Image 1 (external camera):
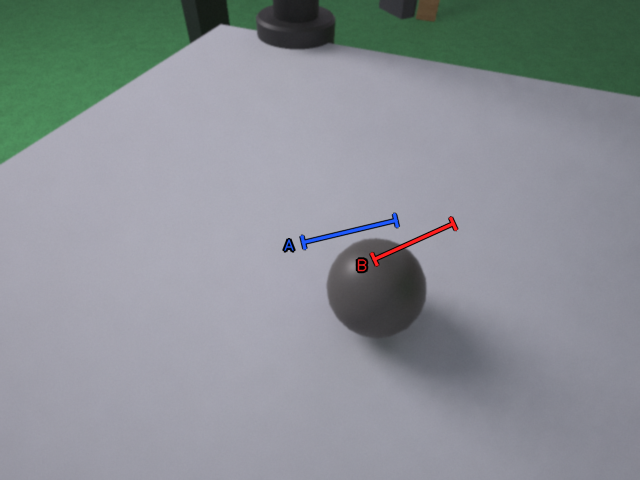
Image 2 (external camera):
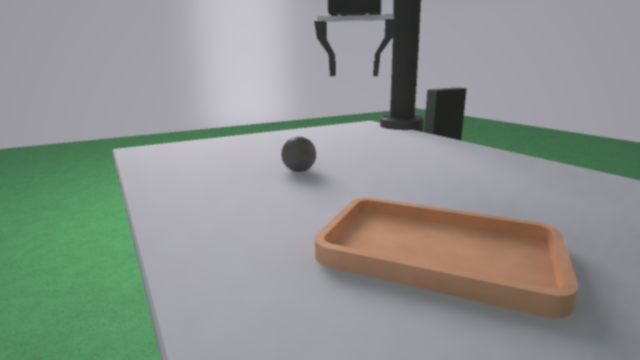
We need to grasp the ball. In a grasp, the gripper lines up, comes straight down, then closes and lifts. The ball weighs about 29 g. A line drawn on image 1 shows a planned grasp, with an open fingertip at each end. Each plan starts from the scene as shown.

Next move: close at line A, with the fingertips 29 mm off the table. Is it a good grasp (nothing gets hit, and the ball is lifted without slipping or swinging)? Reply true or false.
false

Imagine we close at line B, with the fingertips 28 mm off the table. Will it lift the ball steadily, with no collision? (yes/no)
no
